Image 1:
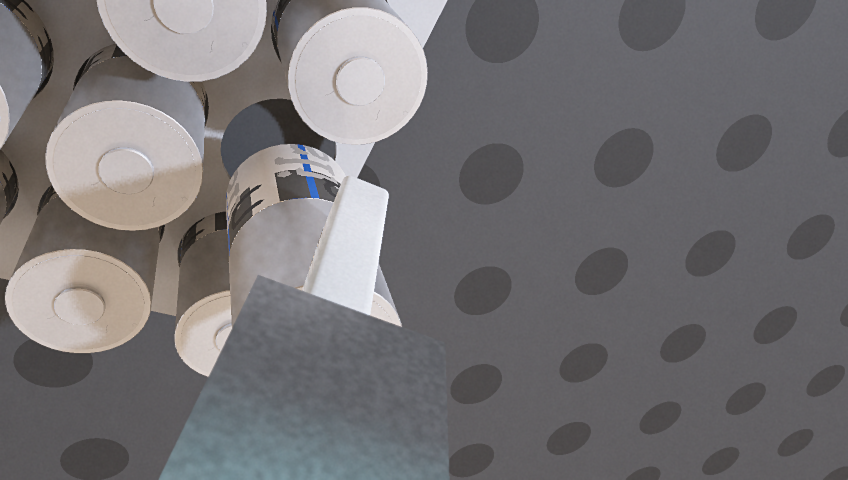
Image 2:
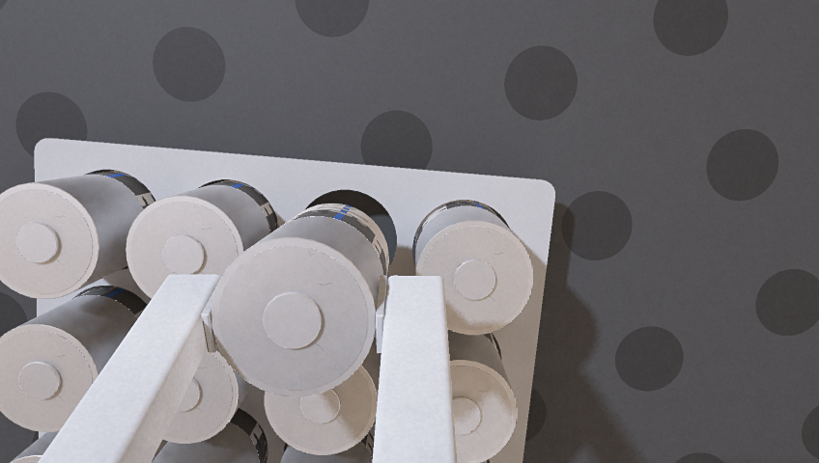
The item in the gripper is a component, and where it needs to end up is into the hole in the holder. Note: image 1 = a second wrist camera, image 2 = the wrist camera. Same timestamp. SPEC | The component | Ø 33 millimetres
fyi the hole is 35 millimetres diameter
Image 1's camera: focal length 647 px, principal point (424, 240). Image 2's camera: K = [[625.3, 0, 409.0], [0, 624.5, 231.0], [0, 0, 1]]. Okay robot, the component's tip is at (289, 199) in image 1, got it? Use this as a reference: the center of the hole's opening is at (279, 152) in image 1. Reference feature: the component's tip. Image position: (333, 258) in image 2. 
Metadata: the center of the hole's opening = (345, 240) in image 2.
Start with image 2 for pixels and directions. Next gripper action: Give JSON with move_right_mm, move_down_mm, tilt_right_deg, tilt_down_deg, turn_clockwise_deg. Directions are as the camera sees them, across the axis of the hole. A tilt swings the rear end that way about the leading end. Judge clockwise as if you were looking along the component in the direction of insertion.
{"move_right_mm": 0.3, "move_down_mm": 0.0, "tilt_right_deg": 0, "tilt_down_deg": 1, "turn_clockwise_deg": 0}
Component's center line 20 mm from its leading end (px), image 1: (297, 239)
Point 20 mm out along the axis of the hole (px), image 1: (285, 183)
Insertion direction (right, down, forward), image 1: [-0.26, -0.53, 0.80]
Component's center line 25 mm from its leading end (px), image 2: (320, 277)
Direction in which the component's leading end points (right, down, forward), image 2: [0.01, -0.16, 0.99]
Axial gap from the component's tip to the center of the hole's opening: 30 mm
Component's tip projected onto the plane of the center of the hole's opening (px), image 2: (344, 240)
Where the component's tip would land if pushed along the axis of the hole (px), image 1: (280, 152)
